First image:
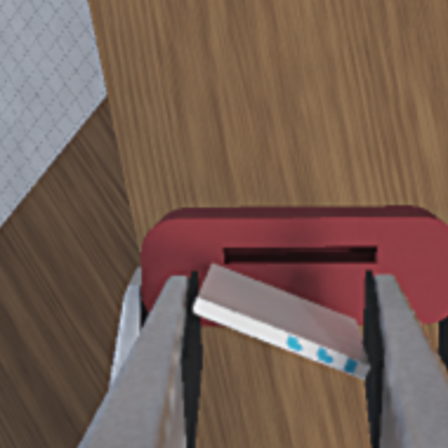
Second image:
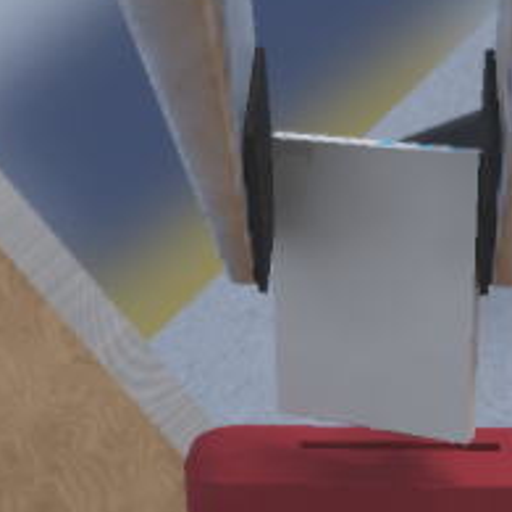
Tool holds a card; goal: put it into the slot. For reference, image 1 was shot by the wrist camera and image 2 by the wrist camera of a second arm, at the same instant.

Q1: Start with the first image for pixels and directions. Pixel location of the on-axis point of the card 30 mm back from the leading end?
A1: [281, 336]
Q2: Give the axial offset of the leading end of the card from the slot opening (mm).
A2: 5.0 mm
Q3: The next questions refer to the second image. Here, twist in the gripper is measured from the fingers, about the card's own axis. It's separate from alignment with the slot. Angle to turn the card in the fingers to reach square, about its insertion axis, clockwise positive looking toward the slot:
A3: -22°
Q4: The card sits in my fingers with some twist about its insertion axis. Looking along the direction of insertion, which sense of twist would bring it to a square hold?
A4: Counterclockwise
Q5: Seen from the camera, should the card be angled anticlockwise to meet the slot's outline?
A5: Yes
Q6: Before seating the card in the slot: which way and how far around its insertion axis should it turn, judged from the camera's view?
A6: counterclockwise 22°
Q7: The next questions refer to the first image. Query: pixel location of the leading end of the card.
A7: [281, 297]
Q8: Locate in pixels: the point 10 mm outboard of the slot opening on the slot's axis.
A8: [301, 263]
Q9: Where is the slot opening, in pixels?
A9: [300, 255]
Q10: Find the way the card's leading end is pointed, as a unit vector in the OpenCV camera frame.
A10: [0.00, -0.11, 0.99]
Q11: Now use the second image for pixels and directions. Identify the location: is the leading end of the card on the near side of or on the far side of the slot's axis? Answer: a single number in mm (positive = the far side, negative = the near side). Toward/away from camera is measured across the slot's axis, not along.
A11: -5.9
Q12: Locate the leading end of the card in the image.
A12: [373, 425]
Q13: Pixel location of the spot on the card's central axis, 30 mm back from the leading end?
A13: [374, 161]
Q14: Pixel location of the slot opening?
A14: [399, 445]
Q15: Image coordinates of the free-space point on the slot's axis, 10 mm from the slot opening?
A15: [400, 367]
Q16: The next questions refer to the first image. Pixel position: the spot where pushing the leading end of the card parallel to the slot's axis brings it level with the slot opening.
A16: [281, 292]
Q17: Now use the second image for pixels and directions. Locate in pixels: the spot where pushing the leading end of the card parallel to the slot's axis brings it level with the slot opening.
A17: [373, 464]
